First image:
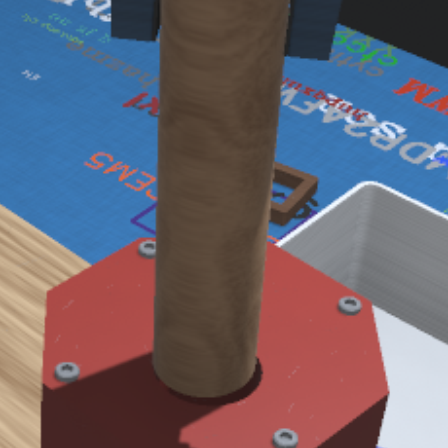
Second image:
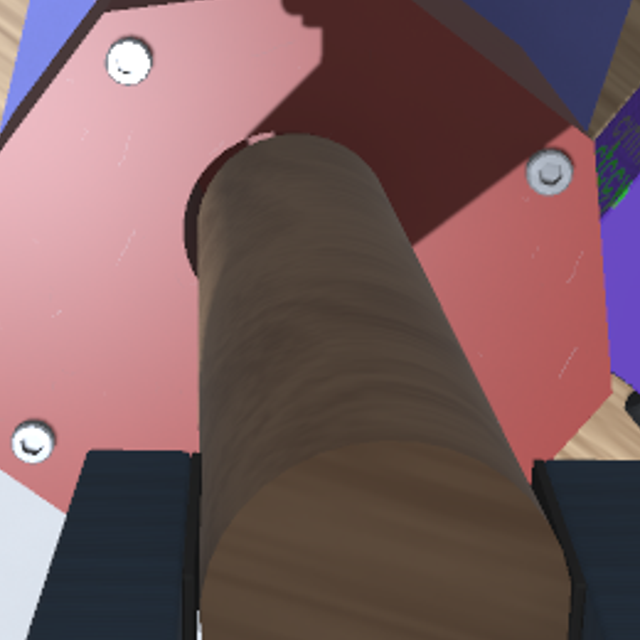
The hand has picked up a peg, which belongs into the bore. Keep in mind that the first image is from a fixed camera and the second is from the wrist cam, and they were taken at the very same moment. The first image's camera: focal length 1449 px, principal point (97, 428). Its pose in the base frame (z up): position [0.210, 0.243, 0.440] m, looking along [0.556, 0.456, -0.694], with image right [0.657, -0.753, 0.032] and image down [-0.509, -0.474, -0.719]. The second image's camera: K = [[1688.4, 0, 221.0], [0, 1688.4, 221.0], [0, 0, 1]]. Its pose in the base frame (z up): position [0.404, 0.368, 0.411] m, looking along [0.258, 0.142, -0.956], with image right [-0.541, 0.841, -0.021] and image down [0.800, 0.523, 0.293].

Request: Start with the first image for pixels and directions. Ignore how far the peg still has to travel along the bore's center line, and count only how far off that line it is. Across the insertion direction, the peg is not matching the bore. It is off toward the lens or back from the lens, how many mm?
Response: Toward the lens, 1.5 mm.
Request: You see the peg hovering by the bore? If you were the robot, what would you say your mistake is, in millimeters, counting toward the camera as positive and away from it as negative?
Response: +1.5 mm
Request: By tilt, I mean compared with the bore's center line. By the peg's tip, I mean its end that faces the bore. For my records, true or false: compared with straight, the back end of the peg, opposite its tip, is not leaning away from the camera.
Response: True
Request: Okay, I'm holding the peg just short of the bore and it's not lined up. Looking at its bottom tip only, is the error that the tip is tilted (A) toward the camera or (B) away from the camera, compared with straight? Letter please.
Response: B
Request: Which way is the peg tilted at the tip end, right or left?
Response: Right
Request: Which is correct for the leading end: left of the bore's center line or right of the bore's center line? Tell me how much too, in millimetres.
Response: 1.3 mm left
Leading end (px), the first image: (204, 360)
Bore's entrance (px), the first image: (207, 368)
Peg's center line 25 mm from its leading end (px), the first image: (208, 293)
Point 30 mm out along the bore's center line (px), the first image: (217, 284)
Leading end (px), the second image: (294, 229)
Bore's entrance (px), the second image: (285, 230)
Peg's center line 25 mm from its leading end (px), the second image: (305, 275)
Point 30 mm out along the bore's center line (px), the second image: (289, 298)
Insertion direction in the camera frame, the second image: [0.02, -0.29, 0.96]
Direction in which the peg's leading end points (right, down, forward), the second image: [-0.02, -0.24, 0.97]
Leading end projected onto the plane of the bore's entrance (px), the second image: (294, 221)
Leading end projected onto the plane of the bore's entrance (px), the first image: (202, 371)
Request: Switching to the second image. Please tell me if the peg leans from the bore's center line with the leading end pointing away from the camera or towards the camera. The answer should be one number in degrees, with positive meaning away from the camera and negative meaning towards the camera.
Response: 3
